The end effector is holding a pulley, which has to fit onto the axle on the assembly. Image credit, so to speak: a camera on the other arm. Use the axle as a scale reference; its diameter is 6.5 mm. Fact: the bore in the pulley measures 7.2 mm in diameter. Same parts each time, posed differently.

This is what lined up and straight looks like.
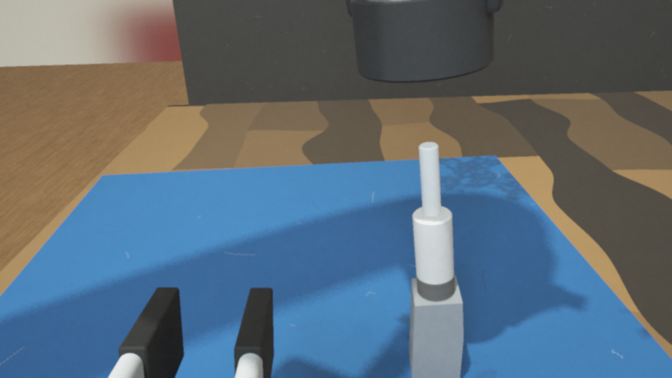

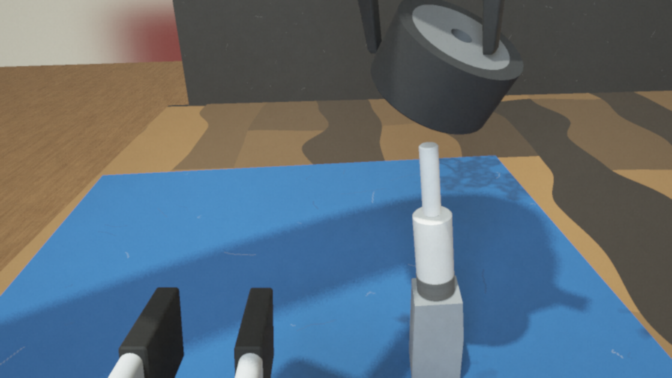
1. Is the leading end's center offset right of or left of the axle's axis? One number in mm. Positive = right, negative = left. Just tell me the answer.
0.9
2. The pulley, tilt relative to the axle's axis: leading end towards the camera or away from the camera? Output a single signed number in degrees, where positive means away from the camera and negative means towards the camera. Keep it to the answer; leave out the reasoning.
17.2
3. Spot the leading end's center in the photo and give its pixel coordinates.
(428, 92)
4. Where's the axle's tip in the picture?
(428, 145)

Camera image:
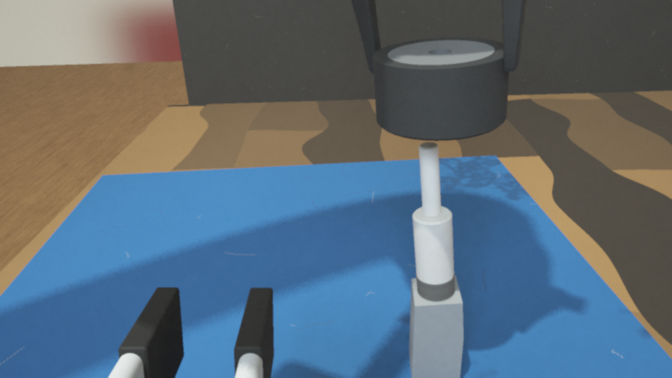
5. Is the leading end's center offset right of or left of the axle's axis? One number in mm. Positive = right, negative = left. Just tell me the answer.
4.2
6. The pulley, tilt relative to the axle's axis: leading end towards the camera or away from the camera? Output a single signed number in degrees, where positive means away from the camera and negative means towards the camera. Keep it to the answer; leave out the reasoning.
1.1
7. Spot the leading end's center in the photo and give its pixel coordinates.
(440, 117)
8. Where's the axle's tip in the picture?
(428, 145)
